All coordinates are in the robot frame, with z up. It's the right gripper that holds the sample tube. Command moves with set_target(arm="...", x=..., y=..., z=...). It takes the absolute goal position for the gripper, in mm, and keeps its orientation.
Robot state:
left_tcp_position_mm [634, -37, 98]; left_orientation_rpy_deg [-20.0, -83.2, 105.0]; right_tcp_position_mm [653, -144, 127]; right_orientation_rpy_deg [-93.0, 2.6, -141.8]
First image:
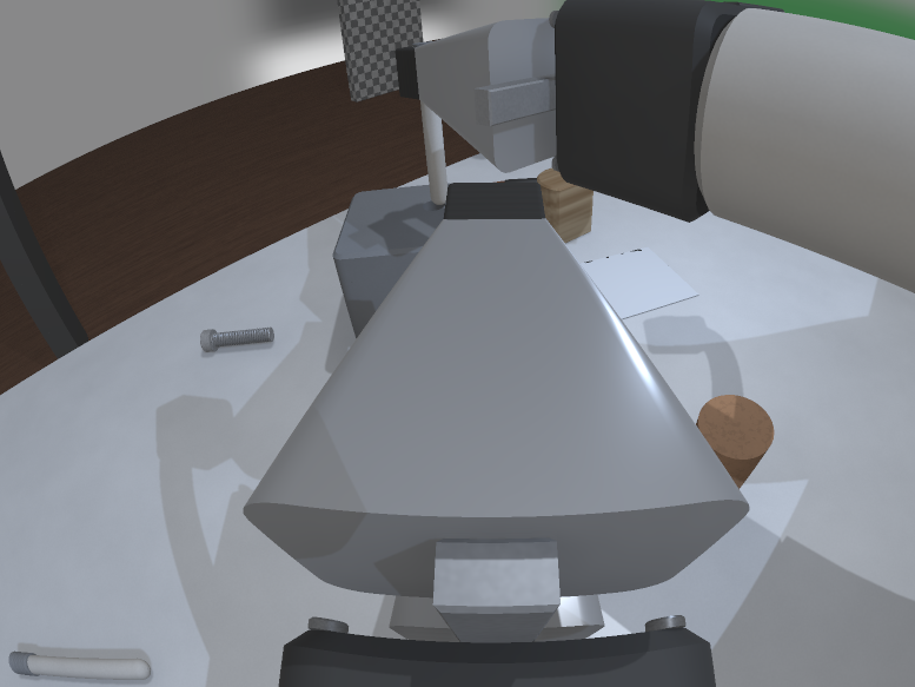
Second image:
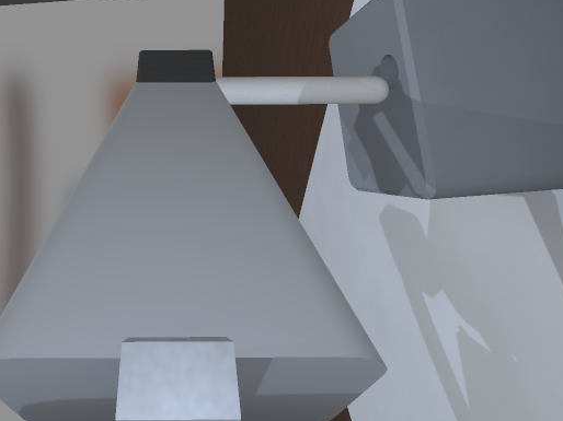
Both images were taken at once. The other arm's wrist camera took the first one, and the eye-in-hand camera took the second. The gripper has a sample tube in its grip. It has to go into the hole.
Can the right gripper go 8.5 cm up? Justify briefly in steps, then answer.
Now at [653, -144, 127]
Move by [0, 0, 85]
x: 653 + 0 = 653
y: -144 + 0 = -144
z: 127 + 85 = 212
So: set_target(arm="right", x=653, y=-144, z=212)
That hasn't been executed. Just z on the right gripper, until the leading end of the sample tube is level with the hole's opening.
set_target(arm="right", x=653, y=-144, z=124)
